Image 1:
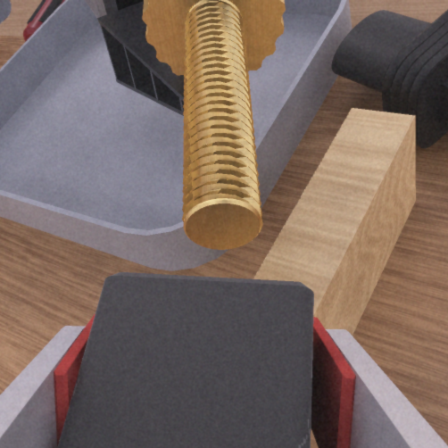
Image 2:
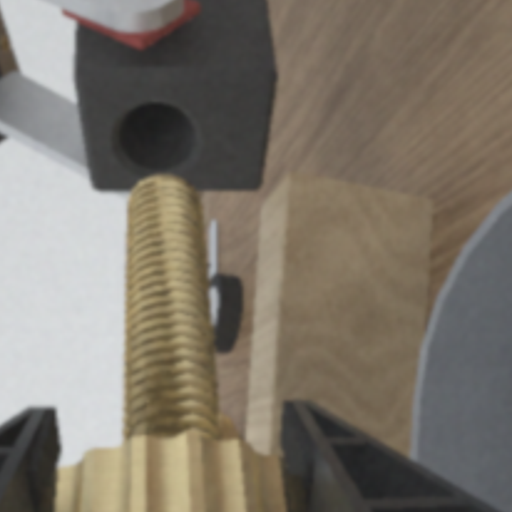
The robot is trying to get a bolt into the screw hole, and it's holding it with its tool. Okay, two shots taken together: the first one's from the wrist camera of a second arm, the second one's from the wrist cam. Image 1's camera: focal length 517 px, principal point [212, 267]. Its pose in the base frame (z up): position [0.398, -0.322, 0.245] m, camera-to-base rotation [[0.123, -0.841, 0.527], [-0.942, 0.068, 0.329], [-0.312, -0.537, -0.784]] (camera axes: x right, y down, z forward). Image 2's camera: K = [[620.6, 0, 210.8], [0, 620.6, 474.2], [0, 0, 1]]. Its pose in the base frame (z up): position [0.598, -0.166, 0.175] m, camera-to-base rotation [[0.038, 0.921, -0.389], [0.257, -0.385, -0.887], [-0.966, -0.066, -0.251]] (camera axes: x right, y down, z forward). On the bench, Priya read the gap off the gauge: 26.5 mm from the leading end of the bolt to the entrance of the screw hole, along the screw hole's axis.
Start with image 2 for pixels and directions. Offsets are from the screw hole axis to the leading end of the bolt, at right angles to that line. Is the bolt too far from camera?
No
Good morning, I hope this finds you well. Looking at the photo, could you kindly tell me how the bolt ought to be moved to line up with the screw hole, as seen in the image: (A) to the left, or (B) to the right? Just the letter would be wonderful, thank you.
A
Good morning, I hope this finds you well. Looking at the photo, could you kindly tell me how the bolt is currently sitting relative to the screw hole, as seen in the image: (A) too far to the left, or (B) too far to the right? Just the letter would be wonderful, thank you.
B
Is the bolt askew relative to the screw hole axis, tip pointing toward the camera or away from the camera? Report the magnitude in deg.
9 degrees away
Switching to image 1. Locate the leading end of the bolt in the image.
[222, 227]
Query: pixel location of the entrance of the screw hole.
[219, 322]
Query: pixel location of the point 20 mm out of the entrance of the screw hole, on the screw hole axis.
[229, 246]
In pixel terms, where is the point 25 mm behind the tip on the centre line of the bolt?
[219, 155]
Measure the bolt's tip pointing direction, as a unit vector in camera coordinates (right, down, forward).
[0.02, 0.83, -0.56]
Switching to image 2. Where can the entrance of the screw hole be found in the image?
[157, 143]
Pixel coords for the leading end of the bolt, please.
[164, 208]
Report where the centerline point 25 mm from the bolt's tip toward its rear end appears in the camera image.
[166, 275]
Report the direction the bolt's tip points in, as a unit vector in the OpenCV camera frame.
[-0.06, -0.85, 0.52]
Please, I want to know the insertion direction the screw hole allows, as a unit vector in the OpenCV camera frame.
[-0.05, -0.92, 0.39]
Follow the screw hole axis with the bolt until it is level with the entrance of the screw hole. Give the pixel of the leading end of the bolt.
[162, 135]
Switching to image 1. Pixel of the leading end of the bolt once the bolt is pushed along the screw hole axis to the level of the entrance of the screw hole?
[208, 325]
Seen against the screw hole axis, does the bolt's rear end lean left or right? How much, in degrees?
8 degrees left
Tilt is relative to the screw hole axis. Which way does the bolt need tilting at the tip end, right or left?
Left
